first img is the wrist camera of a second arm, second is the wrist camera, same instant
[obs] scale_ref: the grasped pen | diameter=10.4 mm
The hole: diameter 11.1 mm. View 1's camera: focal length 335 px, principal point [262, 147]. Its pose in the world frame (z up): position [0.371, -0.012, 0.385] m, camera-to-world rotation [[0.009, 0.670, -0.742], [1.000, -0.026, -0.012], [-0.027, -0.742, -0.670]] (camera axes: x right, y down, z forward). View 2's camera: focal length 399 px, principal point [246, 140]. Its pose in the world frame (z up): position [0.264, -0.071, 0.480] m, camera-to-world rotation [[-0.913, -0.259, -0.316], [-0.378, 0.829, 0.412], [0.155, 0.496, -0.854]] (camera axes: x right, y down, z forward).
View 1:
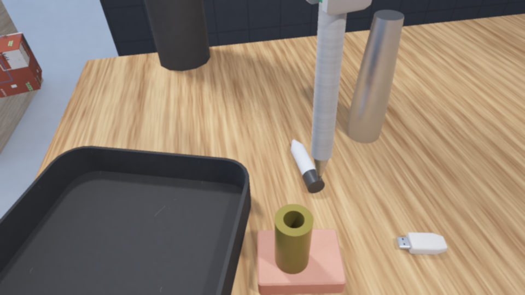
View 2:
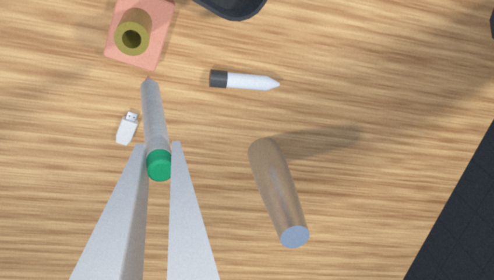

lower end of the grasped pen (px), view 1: [319, 180]
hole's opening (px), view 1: [293, 219]
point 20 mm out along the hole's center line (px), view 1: [295, 194]
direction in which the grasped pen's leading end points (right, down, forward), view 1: [0.04, 0.81, 0.59]
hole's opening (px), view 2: [131, 39]
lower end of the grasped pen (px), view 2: [148, 76]
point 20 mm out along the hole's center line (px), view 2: [128, 49]
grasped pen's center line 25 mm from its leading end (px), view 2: [150, 94]
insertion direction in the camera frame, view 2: [-0.16, -0.50, 0.85]
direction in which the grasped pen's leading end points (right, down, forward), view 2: [-0.25, -0.51, 0.82]
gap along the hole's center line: 14 mm
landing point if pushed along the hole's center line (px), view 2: [149, 68]
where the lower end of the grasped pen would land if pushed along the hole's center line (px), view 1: [317, 197]
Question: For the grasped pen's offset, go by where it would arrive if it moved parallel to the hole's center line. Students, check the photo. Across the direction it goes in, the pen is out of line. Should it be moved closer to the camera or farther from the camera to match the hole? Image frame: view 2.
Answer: Closer
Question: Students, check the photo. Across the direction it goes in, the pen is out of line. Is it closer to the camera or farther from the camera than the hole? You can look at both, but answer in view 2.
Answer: Farther
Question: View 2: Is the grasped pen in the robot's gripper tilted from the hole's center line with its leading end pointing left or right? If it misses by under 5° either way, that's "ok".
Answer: left
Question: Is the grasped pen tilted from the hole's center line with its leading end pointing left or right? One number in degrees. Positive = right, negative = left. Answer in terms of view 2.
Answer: -6
